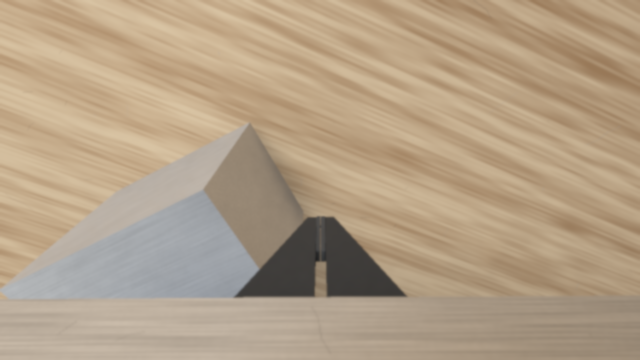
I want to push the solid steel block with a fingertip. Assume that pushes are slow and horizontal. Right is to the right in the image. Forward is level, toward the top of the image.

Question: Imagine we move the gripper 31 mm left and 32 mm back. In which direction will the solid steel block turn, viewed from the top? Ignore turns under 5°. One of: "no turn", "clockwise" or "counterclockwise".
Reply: clockwise

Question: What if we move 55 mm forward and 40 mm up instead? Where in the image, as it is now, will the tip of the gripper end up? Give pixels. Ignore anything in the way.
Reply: (320, 57)

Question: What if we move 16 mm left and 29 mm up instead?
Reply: (258, 278)

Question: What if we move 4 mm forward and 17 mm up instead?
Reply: (319, 239)

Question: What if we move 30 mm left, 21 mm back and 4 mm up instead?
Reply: (234, 280)
